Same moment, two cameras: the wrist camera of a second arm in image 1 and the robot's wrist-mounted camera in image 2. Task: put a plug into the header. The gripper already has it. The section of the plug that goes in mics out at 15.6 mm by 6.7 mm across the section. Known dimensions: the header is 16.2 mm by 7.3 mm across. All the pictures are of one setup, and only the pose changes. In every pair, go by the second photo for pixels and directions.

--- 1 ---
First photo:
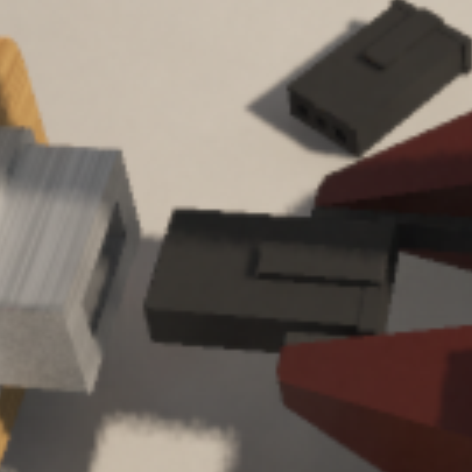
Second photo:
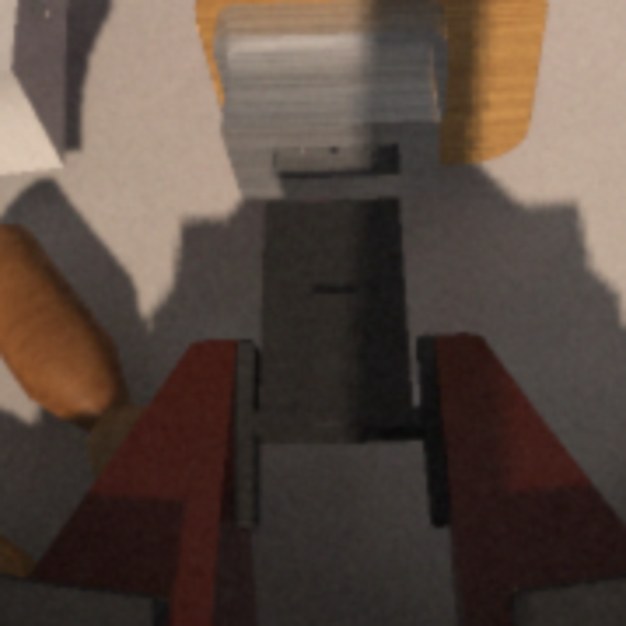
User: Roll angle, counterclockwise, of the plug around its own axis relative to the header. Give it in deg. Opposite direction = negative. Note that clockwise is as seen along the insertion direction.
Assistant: 0

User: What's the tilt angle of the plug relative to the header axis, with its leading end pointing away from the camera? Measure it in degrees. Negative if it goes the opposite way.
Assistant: 0

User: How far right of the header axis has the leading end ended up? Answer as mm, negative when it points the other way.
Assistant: 0.0
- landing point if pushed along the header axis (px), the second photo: (333, 162)

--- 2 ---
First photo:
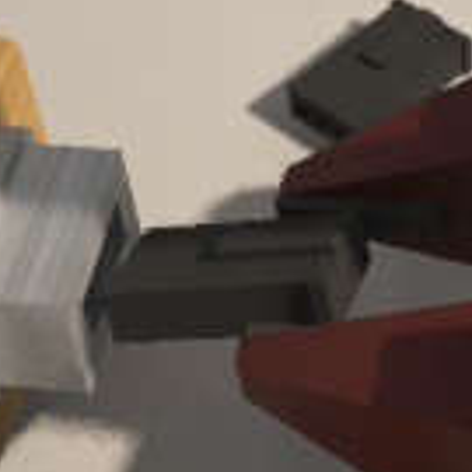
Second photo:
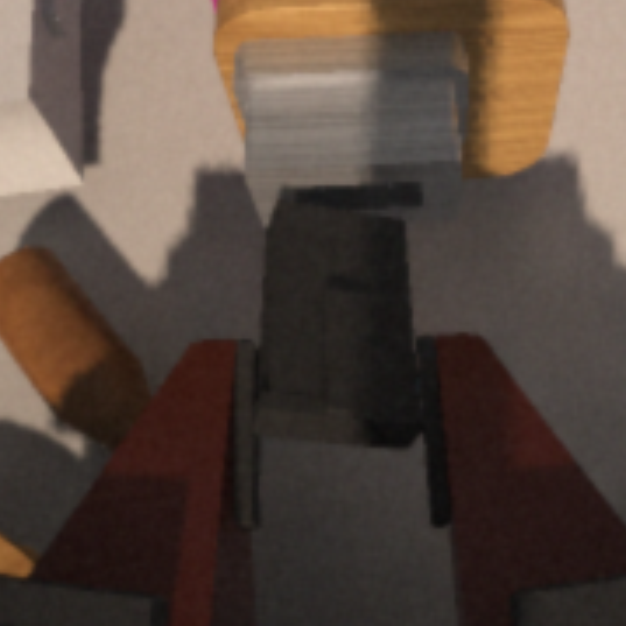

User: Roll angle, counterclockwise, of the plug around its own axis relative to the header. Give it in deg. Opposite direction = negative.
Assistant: -20

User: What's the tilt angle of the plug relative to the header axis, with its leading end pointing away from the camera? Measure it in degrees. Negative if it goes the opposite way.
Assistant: 12

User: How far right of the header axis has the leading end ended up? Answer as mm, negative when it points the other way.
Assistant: -2.8
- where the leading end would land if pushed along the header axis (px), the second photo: (334, 195)

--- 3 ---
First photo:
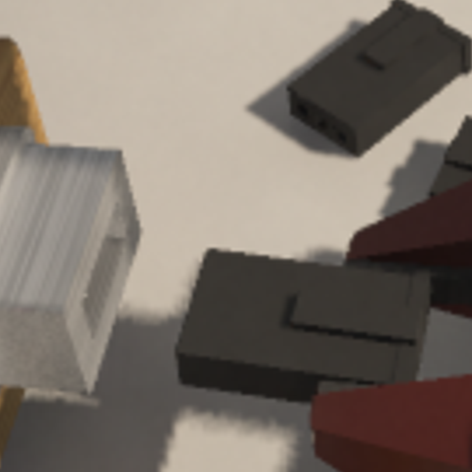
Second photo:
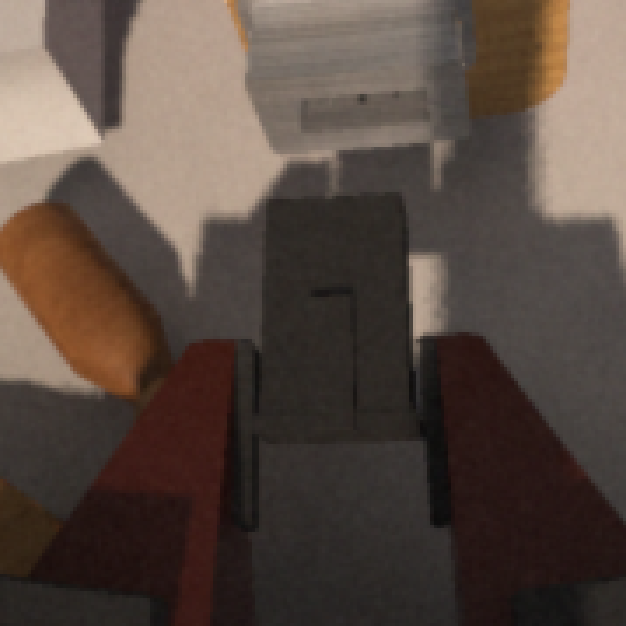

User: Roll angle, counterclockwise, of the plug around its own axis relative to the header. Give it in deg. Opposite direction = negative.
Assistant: 1

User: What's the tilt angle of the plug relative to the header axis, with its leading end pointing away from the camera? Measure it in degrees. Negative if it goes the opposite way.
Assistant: -4

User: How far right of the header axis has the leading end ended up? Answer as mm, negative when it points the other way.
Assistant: -3.1
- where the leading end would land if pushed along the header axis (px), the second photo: (336, 127)

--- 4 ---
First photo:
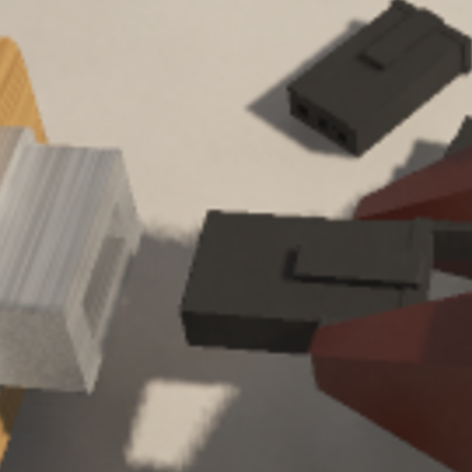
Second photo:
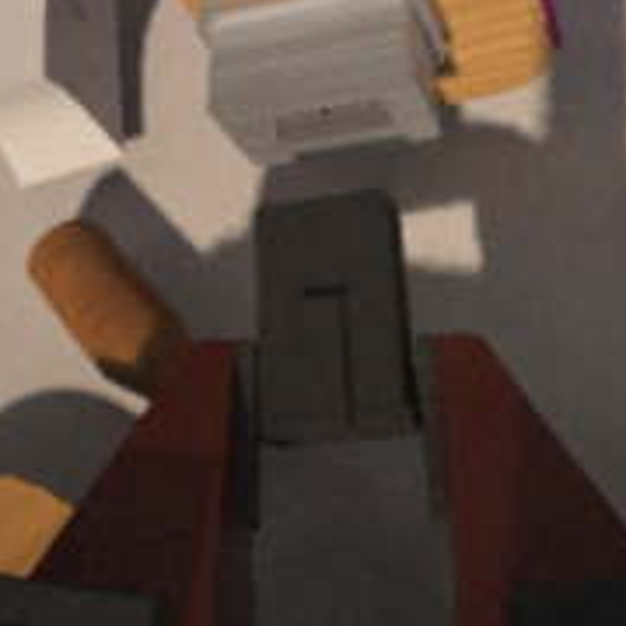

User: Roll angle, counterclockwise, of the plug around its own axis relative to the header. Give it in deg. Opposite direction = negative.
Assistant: 0

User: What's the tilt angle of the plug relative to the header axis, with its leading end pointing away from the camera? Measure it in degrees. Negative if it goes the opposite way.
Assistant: 0

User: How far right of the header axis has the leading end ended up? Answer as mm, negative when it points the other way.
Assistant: -0.1
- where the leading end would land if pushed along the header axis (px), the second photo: (325, 123)
